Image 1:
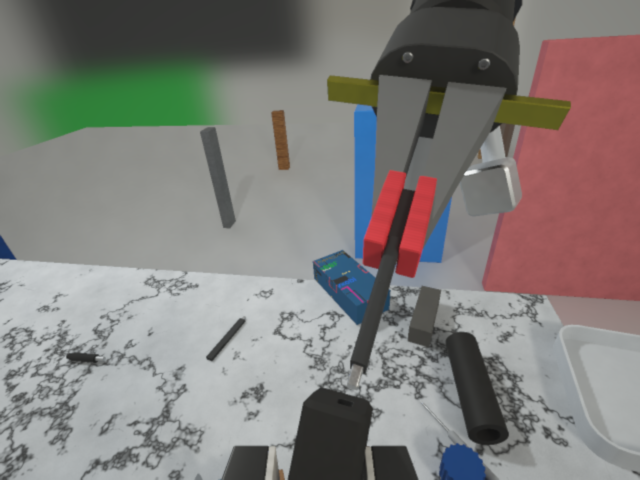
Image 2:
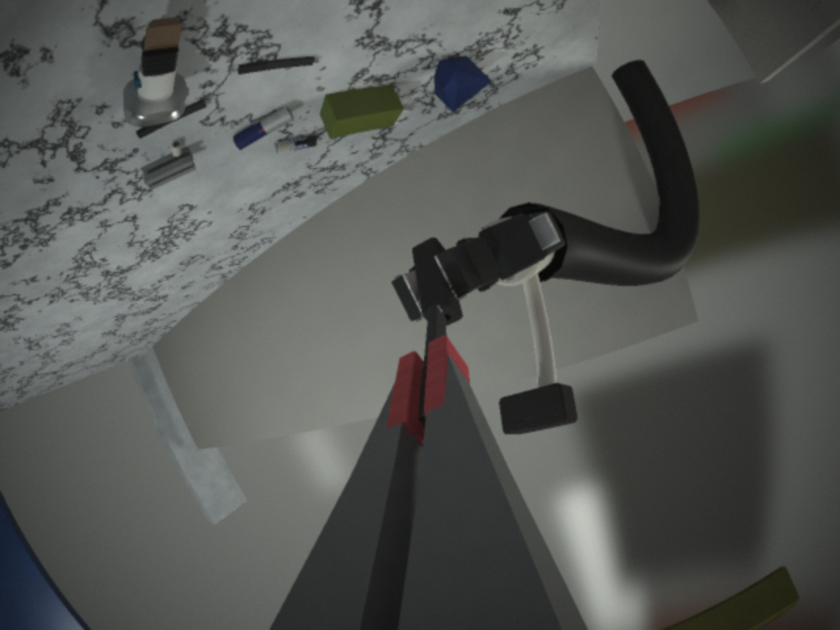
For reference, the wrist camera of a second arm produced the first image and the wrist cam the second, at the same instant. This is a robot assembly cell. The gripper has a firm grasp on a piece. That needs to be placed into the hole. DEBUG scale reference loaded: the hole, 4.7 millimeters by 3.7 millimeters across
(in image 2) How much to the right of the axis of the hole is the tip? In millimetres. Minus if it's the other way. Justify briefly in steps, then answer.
Tip at [437, 309], hole at [446, 317]
Gap along the axis ≈ 1.6 mm
Pushed straight in, it lands at [437, 307]
Its miss has a component of 7.4 px to the left
Scale that way ≈ 2.17 px/mm
Offset = 7.4 / 2.17 = 3.4 mm
=> -3.4

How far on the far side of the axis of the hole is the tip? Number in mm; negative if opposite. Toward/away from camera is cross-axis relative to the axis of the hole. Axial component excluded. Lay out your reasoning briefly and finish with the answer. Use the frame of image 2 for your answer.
Image 2: tip at [437, 309], hole at [446, 317]
Image 1: tip at [352, 387], hole at [345, 402]
Let g be the gap along the axis, d the offset away from image 2's camera, and s the offset to the right in image 2
s ≈ -3.4 mm
In image 2 it looks -4.3 mm out along the axis: 0.79 g + 0.61 d + 0.01 s = -4.3
In image 1 it looks 4.1 mm out along the axis: 0.97 g - 0.23 d - 0.12 s = 4.1
Solving: g = 1.6 mm, d = -9.1 mm
=> -9.1

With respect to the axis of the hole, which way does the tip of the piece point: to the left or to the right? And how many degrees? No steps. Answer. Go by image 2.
Right, 5°

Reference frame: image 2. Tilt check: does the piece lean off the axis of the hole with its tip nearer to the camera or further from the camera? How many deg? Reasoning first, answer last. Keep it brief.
If it were straight, the piece would be seen about 51° from end-on
It's seen about 26° from end-on
Its tail end leans 51 - 26 = 25° nearer to the camera, so its tip points further from the camera
=> Further, 25°
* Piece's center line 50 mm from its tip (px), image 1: [394, 243]
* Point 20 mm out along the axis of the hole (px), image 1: [360, 319]
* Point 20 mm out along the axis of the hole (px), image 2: [453, 353]
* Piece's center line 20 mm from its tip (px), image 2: [436, 331]
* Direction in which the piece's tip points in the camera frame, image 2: [0.06, -0.46, 0.89]
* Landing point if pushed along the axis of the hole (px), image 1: [351, 393]
